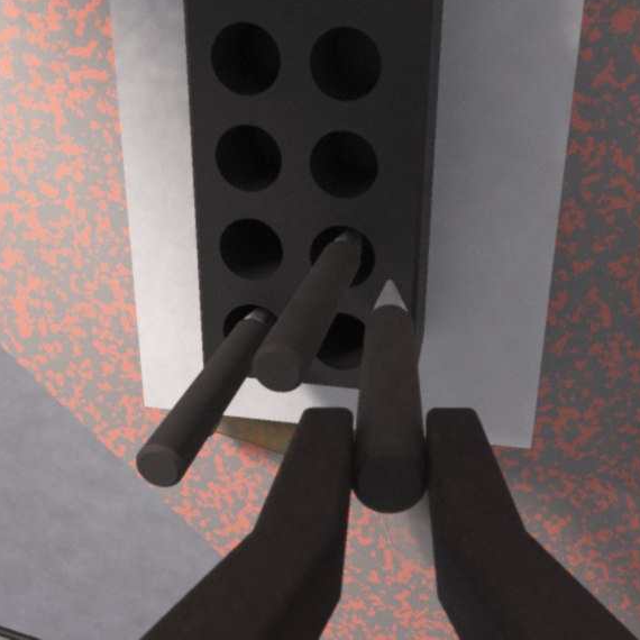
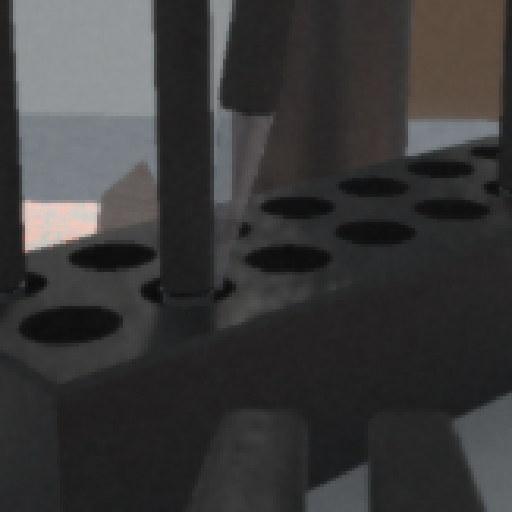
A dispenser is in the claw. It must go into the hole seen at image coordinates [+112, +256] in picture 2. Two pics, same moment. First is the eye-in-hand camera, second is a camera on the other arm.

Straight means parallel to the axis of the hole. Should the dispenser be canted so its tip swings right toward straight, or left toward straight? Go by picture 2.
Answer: Right

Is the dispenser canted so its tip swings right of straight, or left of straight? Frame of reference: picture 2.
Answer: Left

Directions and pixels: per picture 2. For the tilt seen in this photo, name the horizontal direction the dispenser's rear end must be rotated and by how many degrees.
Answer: Left, 10°

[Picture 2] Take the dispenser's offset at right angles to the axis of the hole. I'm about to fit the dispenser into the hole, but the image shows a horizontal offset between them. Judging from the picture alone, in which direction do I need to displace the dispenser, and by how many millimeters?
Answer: Left, 18 mm.

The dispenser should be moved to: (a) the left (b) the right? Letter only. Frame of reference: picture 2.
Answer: a

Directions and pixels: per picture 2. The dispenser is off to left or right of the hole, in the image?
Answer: Right

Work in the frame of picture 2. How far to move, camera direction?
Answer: 33 mm away from the camera.

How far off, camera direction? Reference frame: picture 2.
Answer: 33 mm too close to the camera.

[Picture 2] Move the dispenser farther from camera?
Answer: Yes

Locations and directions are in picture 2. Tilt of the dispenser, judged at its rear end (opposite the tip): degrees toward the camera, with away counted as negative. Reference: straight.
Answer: 2°

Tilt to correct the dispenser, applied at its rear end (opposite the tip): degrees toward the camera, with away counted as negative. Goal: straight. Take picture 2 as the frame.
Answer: -2°

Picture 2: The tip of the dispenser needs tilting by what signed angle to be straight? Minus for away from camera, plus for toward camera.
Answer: +2°
